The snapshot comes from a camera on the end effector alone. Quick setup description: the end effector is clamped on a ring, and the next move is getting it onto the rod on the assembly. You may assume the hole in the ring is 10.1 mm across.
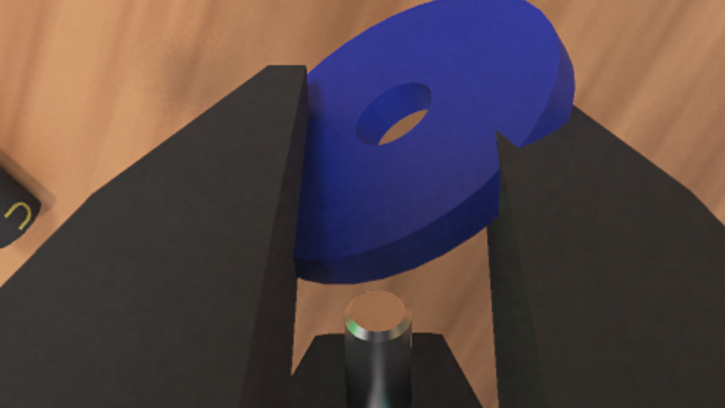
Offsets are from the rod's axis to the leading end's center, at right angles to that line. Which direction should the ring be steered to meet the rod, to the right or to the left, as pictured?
It should be steered to the left.

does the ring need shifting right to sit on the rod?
no

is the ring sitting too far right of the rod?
yes

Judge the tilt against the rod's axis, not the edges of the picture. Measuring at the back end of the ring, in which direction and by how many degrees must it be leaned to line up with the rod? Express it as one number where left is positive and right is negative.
-29.0°

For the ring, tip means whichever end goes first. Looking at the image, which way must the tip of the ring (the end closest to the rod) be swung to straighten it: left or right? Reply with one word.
left

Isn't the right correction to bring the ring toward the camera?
No

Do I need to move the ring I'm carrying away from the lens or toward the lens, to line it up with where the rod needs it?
I need to move it away from the lens.
